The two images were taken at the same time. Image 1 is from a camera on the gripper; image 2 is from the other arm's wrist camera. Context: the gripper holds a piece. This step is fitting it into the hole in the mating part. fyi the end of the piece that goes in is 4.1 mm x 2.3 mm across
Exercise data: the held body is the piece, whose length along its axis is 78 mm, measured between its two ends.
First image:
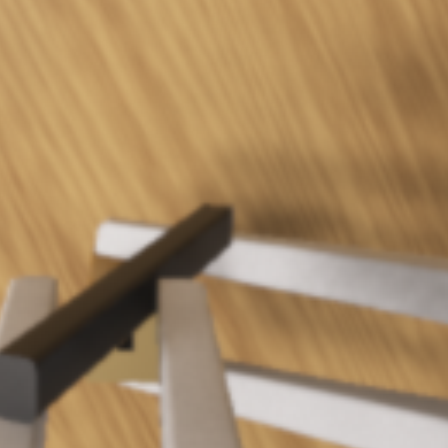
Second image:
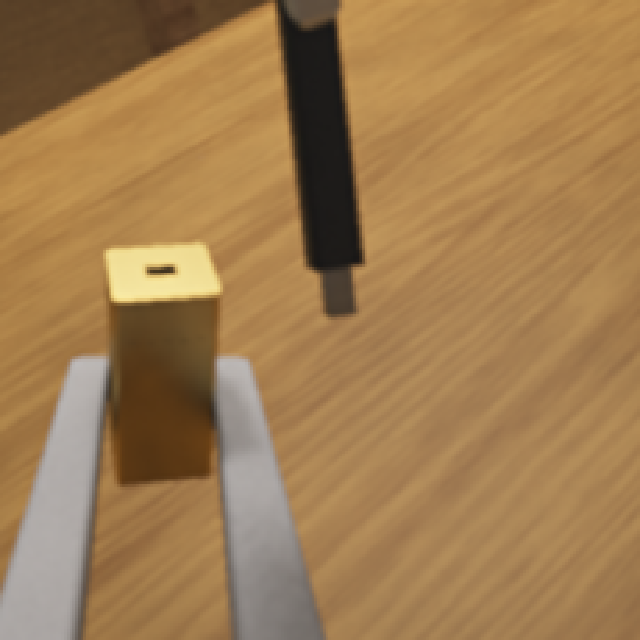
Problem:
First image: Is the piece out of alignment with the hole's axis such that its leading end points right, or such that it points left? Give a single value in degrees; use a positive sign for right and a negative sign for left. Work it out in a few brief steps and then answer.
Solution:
Leading end at (228, 216)
50 mm back along its center line: (115, 306)
If it were straight, that would be at (267, 292)
The difference has a component of 149.7 px left
At about 7.54 px/mm, that's 149.7 / 7.54 = 19.9 mm
Its back end leans asin(19.9 / 50) = 23° that way, so its leading end points right
Final answer: 23
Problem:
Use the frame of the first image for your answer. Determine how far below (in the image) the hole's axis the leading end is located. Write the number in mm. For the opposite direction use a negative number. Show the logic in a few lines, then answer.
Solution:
Leading end at (228, 216), hole at (125, 337)
Gap along the axis ≈ 2.2 mm
Pushed straight in, it lands at (226, 213)
Its miss has a component of 124.2 px up in the image
Scale that way ≈ 5.57 px/mm
Offset = 124.2 / 5.57 = 22.3 mm
Final answer: -22.3
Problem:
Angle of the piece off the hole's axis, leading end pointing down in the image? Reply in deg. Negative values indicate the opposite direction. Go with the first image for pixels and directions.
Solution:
-4
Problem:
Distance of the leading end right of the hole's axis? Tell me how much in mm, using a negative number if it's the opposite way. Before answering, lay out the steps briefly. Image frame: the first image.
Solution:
Leading end at (228, 216), hole at (125, 337)
Gap along the axis ≈ 2.2 mm
Pushed straight in, it lands at (226, 213)
Its miss has a component of 101.4 px right
Scale that way ≈ 5.56 px/mm
Offset = 101.4 / 5.56 = 18.2 mm
Final answer: 18.2
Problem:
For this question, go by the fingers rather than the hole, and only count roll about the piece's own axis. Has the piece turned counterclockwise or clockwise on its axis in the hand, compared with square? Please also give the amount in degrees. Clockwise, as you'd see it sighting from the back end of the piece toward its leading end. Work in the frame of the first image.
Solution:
Can't tell exactly from this view: somewhere between 13° clockwise and 22° counterclockwise. A closer look or another angle would help.
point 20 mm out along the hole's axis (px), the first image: (126, 376)
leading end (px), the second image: (340, 315)
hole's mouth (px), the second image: (161, 270)
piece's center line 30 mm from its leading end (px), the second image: (316, 100)
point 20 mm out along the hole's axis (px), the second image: (162, 153)
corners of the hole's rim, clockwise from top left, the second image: (145, 267), (174, 265), (177, 274), (147, 276)
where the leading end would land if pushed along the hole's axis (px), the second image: (339, 328)
